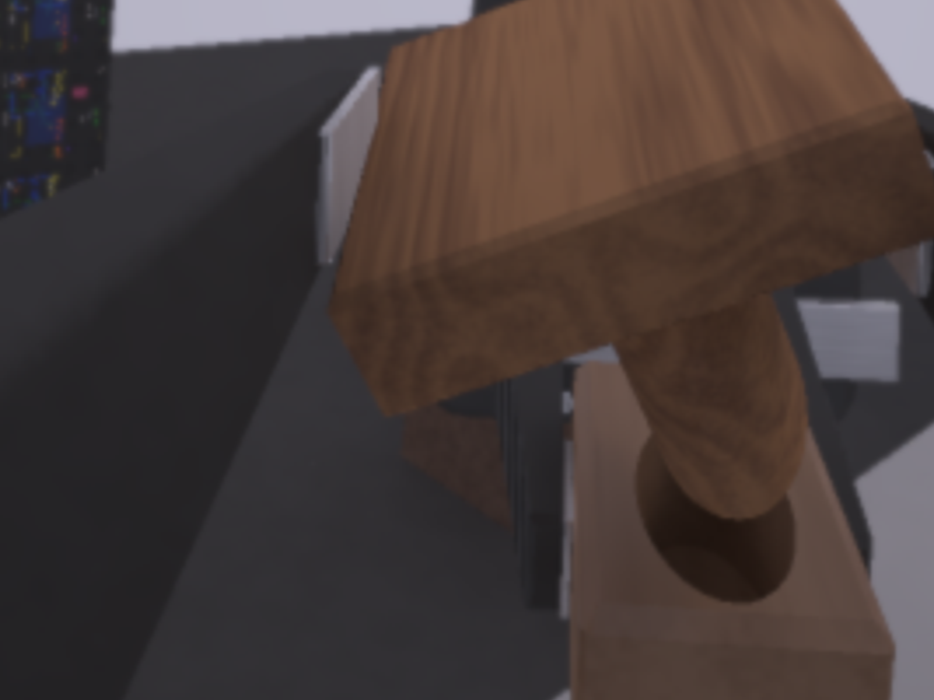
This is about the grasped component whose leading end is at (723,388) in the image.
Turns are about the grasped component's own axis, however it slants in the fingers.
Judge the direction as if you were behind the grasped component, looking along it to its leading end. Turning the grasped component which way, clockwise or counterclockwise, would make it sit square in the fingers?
clockwise
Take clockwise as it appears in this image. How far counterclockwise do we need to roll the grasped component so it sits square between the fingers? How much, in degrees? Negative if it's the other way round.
-3
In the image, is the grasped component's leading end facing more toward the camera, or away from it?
away
